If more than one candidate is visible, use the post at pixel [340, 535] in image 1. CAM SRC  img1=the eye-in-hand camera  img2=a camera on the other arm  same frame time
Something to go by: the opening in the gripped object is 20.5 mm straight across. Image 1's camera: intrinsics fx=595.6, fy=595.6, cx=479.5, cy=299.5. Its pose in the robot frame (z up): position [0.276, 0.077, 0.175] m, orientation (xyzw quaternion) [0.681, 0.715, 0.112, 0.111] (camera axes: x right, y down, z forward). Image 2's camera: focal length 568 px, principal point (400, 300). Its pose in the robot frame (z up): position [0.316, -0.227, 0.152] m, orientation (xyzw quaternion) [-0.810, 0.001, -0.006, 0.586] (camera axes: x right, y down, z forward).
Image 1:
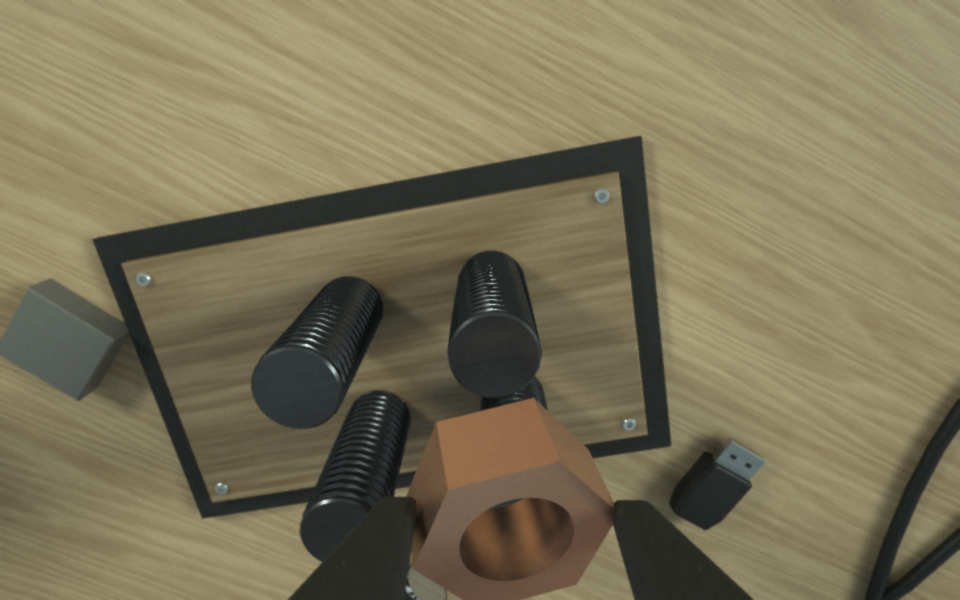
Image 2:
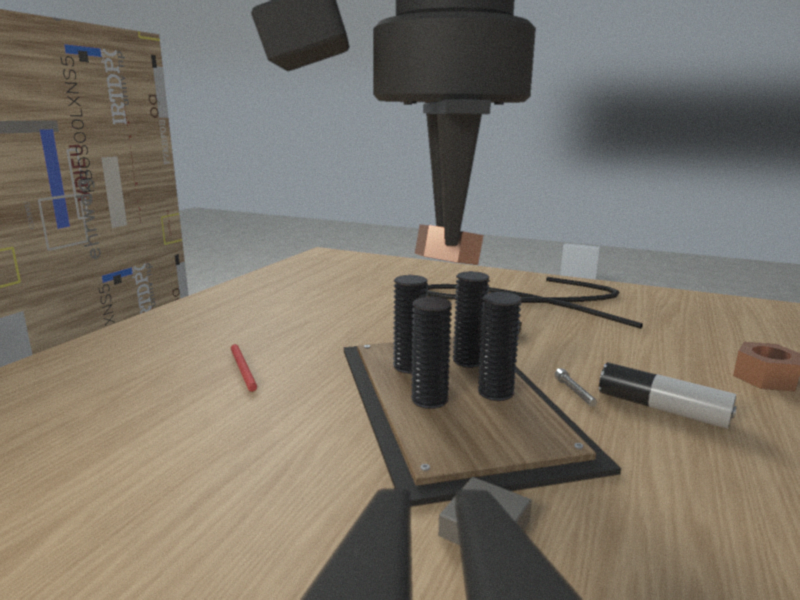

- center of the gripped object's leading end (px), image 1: (497, 470)
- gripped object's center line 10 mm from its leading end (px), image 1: (508, 509)
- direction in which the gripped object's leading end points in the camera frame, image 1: [-0.17, -0.47, 0.87]
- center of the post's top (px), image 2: (502, 297)
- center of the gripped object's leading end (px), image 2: (445, 259)
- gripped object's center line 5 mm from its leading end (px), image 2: (447, 250)
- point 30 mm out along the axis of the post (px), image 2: (506, 239)
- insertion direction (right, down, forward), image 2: [-0.01, 0.95, 0.31]
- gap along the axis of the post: 11.1 mm
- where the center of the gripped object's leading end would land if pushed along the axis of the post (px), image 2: (445, 278)
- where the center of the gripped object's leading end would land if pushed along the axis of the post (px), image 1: (496, 440)

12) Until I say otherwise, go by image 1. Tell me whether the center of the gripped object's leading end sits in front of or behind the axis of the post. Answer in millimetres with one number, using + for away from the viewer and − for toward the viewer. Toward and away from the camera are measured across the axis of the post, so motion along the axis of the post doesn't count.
-30.8

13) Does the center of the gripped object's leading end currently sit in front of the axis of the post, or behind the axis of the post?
in front

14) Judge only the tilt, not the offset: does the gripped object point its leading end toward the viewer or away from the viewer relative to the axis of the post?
toward

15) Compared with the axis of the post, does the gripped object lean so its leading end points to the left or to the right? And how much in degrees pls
left, 12°

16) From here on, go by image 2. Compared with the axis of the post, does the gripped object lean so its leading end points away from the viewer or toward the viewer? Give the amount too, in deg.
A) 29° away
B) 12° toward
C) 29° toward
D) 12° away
B

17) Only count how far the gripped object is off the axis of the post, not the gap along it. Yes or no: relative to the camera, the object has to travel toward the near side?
Yes

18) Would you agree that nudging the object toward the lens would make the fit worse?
No
